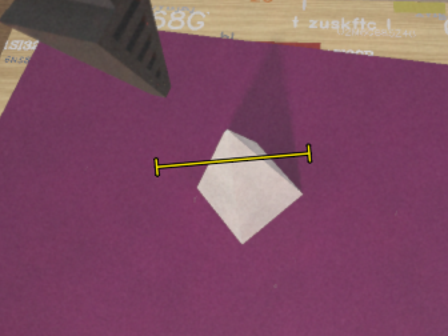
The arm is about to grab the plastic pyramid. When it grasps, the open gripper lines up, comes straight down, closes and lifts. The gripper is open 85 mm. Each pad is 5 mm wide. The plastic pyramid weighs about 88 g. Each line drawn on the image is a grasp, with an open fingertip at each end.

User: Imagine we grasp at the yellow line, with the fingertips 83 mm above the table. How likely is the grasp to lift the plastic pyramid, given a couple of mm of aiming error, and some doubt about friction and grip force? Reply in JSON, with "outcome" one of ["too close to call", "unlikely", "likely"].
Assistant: {"outcome": "unlikely"}
